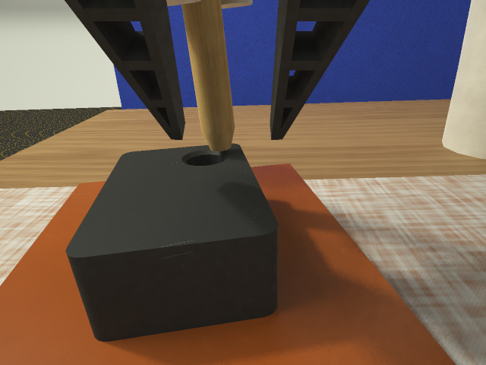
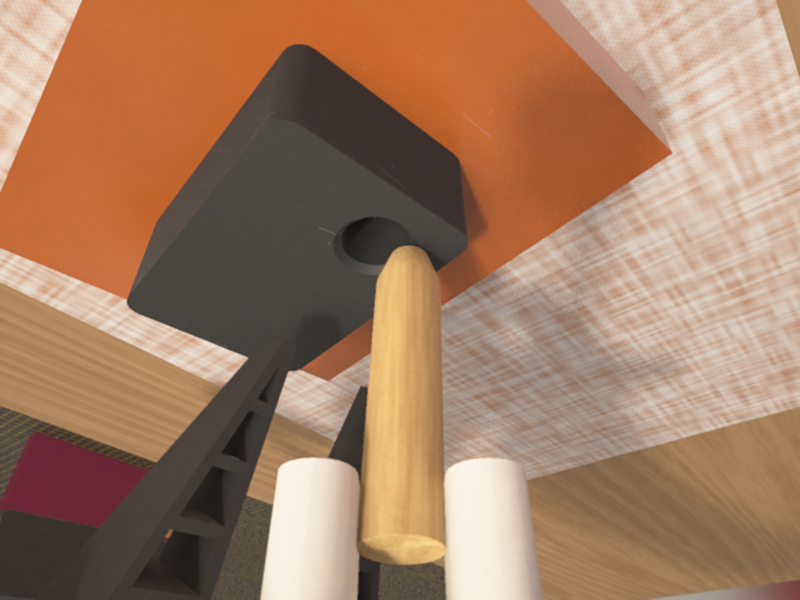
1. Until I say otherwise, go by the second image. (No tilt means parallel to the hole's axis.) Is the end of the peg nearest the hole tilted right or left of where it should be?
right

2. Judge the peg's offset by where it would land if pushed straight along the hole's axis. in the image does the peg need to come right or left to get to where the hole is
left

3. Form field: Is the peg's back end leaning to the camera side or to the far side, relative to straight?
The back end leans 3° to the camera side.

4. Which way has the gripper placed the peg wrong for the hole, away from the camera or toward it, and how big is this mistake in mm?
Away from the camera, 2 mm.

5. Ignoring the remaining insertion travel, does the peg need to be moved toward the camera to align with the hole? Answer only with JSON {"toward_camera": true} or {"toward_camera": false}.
{"toward_camera": true}
